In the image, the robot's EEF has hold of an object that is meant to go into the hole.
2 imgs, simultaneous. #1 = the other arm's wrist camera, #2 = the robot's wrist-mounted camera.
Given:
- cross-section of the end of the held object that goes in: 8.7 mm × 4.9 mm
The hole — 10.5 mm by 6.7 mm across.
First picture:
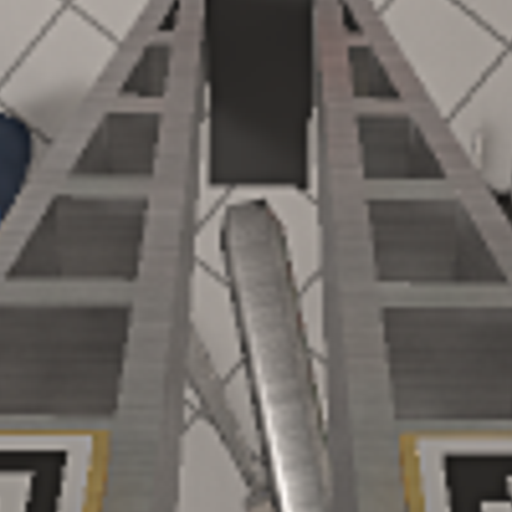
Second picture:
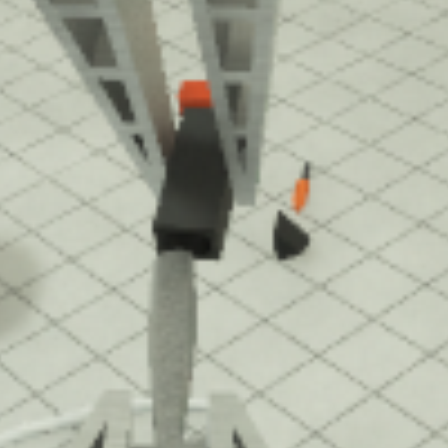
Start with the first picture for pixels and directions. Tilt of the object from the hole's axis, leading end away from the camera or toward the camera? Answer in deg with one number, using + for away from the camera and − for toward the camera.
29
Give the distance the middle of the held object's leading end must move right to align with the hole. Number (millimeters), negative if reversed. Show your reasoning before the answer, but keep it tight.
Leading end at [244, 202], hole at [258, 172]
Gap along the axis ≈ 4.2 mm
Pushed straight in, it lands at [245, 173]
Its miss has a component of 13.2 px left
Scale that way ≈ 7.61 px/mm
Offset = 13.2 / 7.61 = 1.7 mm
Answer: 1.7
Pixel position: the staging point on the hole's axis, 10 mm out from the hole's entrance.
[257, 240]
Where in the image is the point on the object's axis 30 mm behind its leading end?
[292, 434]
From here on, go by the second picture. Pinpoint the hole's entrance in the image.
[186, 243]
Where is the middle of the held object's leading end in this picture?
[174, 257]
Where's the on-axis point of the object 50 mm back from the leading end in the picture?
[171, 354]
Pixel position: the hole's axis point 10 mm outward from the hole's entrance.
[177, 280]
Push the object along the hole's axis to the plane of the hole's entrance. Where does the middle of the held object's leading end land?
[177, 241]
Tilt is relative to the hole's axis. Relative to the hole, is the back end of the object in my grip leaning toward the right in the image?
Yes
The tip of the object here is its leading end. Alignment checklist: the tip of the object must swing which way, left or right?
right
